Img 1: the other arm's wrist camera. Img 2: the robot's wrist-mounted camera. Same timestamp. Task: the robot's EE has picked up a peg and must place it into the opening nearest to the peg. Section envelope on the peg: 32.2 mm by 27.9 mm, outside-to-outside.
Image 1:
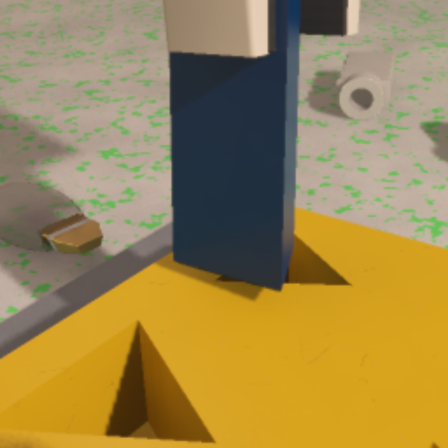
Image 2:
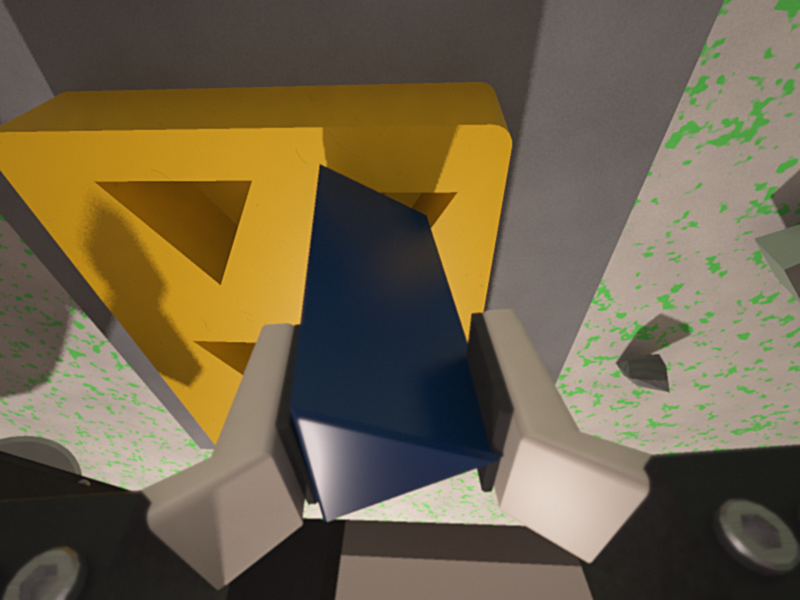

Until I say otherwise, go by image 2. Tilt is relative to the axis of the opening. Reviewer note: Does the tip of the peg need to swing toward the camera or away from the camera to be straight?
The tip needs to swing 6° toward the camera.
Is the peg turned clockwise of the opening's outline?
Yes.
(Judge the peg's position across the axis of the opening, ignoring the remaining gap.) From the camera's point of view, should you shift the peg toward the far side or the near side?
The far side
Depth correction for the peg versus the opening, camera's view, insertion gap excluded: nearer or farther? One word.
farther
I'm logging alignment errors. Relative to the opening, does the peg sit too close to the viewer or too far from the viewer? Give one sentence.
It sits too close to the viewer.
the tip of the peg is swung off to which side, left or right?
left
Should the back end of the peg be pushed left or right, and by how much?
Left, 8°
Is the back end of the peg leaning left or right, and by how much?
Right, 8°
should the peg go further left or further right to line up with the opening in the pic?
further right
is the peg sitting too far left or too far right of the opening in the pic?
too far left
